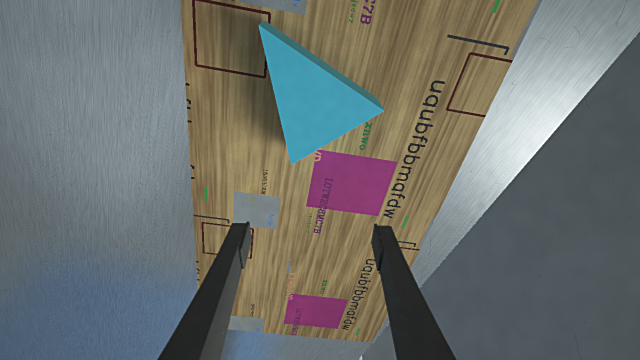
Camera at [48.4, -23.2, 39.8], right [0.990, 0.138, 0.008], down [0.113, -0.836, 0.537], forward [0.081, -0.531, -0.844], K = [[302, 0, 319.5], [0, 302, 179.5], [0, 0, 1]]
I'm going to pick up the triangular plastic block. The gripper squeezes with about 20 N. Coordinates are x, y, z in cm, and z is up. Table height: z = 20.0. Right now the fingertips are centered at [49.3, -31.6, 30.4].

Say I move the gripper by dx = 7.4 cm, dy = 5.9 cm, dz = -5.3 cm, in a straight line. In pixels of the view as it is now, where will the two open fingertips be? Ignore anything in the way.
[431, 77] and [535, 80]

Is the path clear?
Yes.

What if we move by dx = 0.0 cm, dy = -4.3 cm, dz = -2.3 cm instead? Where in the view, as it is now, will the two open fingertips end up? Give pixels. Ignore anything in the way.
[257, 260] and [348, 262]

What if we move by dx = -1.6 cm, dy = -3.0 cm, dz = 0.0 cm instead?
[213, 276] and [322, 278]
